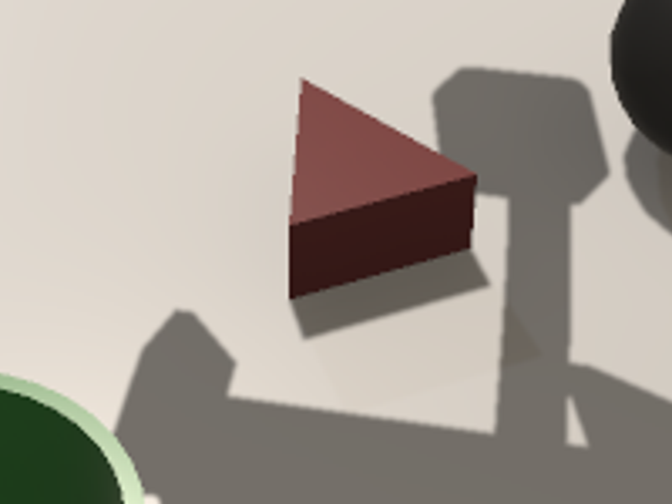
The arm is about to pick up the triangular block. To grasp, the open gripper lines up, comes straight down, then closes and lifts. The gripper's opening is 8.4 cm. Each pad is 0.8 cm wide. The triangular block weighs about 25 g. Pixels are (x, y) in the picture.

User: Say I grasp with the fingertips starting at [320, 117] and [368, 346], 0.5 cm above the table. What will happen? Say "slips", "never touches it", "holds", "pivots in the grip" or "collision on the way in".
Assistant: holds
